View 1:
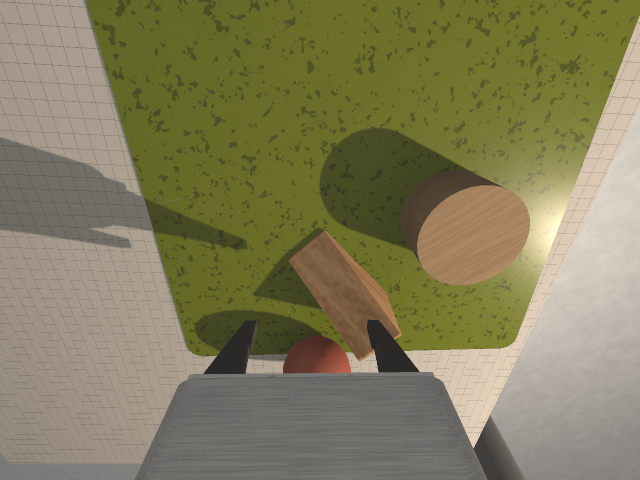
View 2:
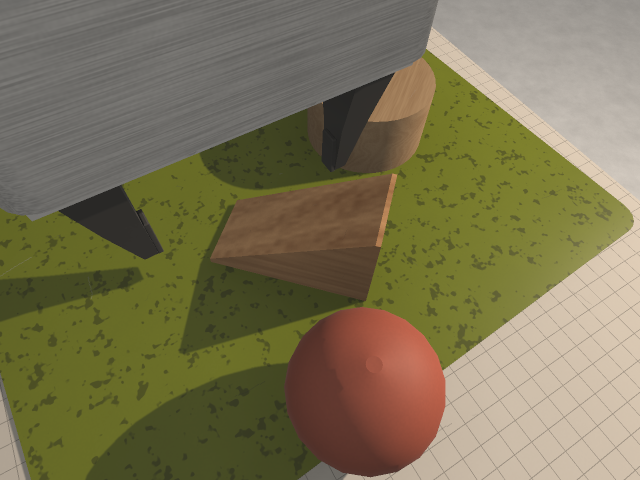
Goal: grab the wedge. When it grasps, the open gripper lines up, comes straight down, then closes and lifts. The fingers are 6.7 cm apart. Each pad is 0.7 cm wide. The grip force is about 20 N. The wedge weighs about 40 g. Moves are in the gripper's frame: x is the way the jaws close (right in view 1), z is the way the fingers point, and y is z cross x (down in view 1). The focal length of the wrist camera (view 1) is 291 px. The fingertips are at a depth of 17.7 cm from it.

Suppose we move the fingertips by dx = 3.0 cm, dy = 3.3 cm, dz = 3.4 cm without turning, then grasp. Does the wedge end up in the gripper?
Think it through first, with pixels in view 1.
Open fingertips: (308, 325) and (395, 325)
Their height above the table: 1.8 cm
Way in: clear.
The fingers overlap it by 2.9 cm from their tips.
They meet a corner or a slope.
That's too steep for friction to hold.
Answer: No

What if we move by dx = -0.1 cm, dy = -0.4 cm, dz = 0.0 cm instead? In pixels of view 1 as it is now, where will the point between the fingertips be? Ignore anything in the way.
(310, 318)

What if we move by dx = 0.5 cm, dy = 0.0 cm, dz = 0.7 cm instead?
(319, 316)

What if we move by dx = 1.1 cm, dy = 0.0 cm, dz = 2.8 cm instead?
(328, 295)
